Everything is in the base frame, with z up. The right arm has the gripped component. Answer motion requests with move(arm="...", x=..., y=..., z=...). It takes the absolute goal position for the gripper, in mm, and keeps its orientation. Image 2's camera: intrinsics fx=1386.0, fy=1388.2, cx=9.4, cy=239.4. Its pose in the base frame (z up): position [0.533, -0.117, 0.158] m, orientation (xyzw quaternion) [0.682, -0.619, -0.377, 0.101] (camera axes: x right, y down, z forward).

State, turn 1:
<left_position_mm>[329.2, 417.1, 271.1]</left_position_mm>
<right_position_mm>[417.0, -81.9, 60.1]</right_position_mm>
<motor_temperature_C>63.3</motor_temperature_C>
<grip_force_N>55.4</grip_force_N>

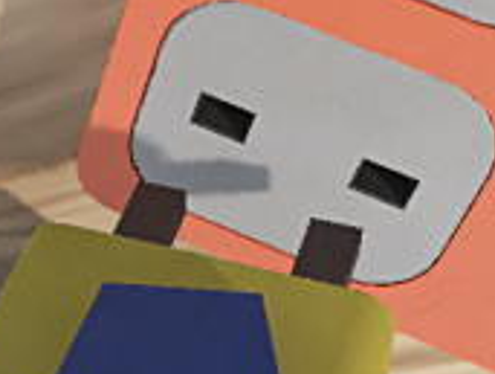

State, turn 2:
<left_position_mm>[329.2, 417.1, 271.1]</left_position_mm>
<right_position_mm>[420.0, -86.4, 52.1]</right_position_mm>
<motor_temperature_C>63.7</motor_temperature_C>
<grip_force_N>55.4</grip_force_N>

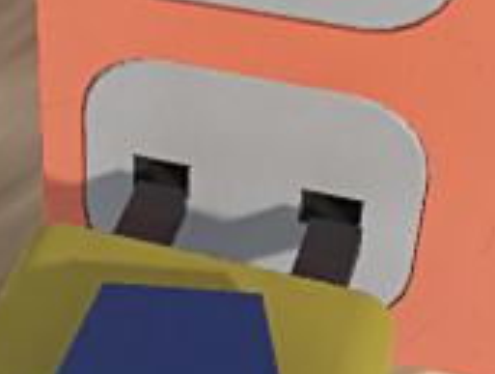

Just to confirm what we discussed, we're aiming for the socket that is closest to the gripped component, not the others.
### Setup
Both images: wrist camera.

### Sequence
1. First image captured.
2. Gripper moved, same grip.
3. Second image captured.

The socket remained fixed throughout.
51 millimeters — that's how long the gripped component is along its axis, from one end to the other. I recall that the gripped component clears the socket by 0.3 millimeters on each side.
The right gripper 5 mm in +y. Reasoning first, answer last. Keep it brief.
Now at [420.0, -86.4, 52.1]
Move by [0.0, 5.0, 0.0]
x: 420.0 + 0.0 = 420.0
y: -86.4 + 5.0 = -81.4
z: 52.1 + 0.0 = 52.1
So: move(arm="right", x=420.0, y=-81.4, z=52.1)
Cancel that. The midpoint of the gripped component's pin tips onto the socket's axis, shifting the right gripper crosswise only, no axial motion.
move(arm="right", x=419.9, y=-84.8, z=52.1)
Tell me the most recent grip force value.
55.4 N
